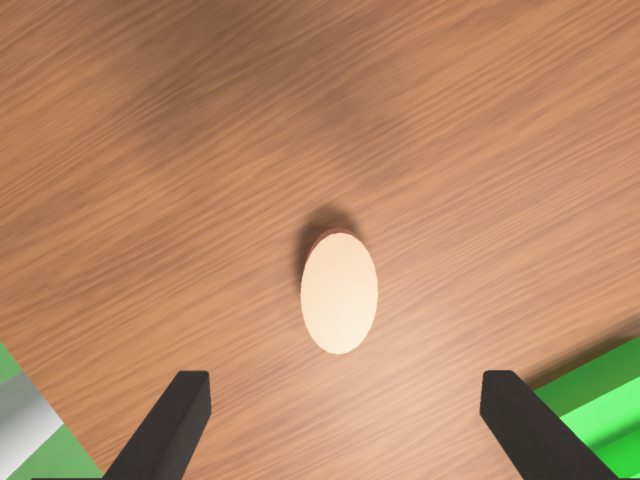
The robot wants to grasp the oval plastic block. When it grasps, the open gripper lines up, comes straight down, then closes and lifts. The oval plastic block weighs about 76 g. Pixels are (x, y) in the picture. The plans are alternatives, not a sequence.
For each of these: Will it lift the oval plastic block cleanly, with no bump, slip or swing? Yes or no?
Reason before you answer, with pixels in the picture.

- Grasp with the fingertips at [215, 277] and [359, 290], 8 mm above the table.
Way in: a finger hits the oval plastic block at [375, 312].
Answer: No

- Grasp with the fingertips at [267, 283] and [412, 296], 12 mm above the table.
Way in: clear.
The fingers overlap it by 12 mm from their tips.
Width at the pads: 51 mm
Once gripped, the pads press on it head-on.
Weight: about 76 g
Center of mass: [338, 289], 0 mm horizontally from the middle of where it's gripped
The pads can hold that.
Answer: Yes

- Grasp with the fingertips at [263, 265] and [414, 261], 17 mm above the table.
Way in: clear.
The fingers overlap it by 7 mm from their tips.
Width at the pads: 49 mm
Once gripped, the pads press on it about 10° from head-on.
Weight: about 76 g
Center of mass: [338, 289], 20 mm horizontally from the middle of where it's gripped
The pads can hold that.
Answer: Yes

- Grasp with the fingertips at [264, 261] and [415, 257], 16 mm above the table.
Way in: clear.
The fingers overlap it by 8 mm from their tips.
Width at the pads: 48 mm
Once gripped, the pads press on it about 15° from head-on.
Weight: about 76 g
Center of mass: [338, 289], 23 mm horizontally from the middle of where it's gripped
The pads can hold that.
Answer: Yes

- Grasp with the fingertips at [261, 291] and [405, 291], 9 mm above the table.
Way in: clear.
The fingers overlap it by 15 mm from their tips.
Width at the pads: 52 mm
Once gripped, the pads press on it head-on.
Weight: about 76 g
Center of mass: [338, 289], 3 mm horizontally from the middle of where it's gripped
The pads can hold that.
Answer: Yes

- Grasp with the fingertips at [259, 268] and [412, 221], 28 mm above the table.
Way in: clear.
Between the pads: nothing. They close 4 mm short of it.
Answer: No

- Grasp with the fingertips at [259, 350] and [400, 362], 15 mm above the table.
Way in: clear.
The fingers overlap it by 9 mm from their tips.
They only catch its edge, so the first finger pushes it aside.
Answer: No

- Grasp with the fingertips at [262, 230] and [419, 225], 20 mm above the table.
Way in: clear.
The fingers overlap it by 4 mm from their tips.
They meet a corner or a slope.
That's too steep for friction to hold.
Answer: No
